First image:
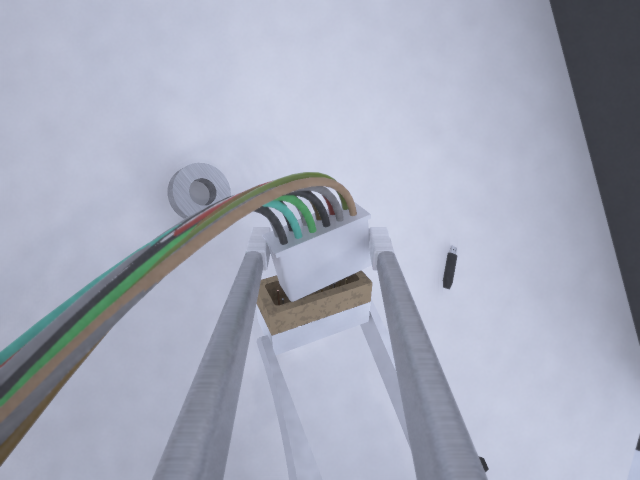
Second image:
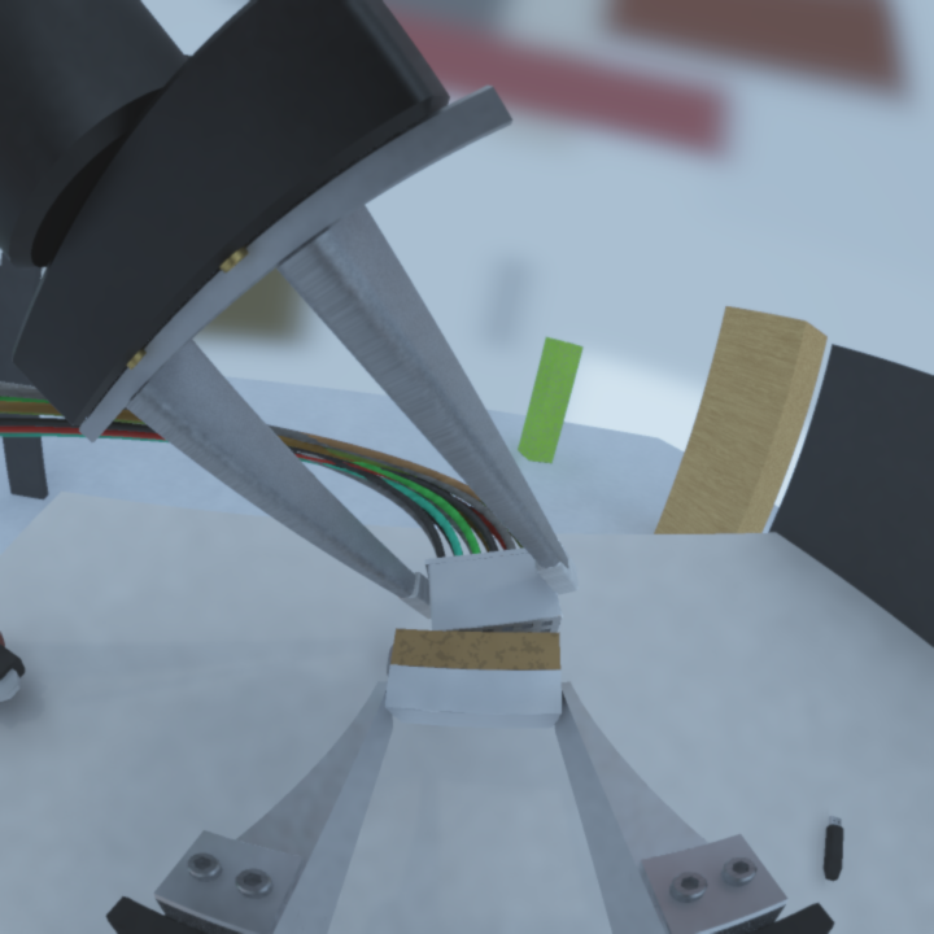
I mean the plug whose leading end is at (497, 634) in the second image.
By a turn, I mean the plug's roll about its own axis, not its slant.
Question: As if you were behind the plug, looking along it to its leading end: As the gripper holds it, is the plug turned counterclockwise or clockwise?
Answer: counterclockwise
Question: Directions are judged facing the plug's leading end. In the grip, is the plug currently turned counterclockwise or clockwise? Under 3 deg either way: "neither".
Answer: clockwise
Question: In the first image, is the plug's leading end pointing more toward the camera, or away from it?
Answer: away
